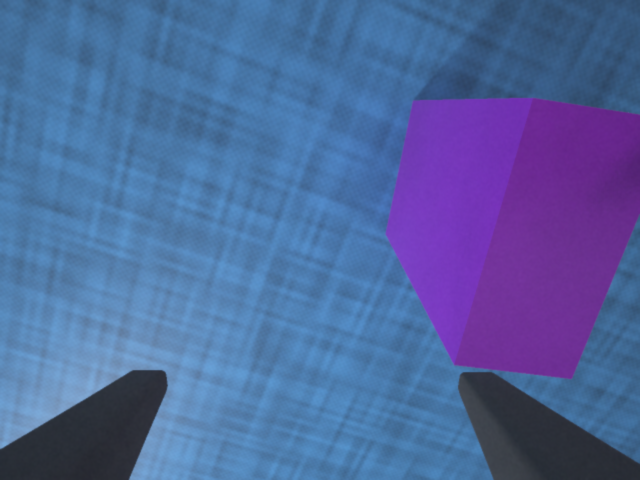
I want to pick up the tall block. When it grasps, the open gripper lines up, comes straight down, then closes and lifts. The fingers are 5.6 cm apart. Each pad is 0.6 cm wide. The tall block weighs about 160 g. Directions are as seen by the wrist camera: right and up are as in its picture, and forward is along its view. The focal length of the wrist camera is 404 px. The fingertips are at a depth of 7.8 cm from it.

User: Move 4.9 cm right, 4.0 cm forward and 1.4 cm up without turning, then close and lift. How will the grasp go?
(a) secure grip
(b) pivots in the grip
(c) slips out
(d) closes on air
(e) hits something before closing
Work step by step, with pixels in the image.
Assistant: Open fingertips: (387, 282) and (579, 284)
Their height above the table: 7.5 cm
Way in: clear.
The fingers overlap it by 2.6 cm from their tips.
Width at the pads: 3.0 cm
Once gripped, the pads press on it about 5° from head-on.
Weight: about 160 g
Center of mass: (470, 201), 1.9 cm horizontally from the middle of where it's gripped
The pads can hold that.
Answer: a
